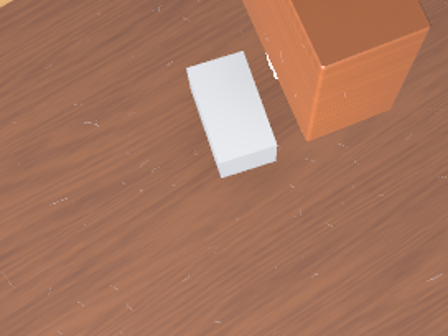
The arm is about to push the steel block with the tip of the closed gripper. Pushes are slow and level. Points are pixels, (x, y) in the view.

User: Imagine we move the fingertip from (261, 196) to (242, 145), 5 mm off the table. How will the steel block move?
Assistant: It slides along with almost no turn.

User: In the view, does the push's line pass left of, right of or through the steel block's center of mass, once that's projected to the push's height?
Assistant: Through it

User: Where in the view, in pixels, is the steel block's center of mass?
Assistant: (232, 115)

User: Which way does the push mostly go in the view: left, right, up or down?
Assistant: up
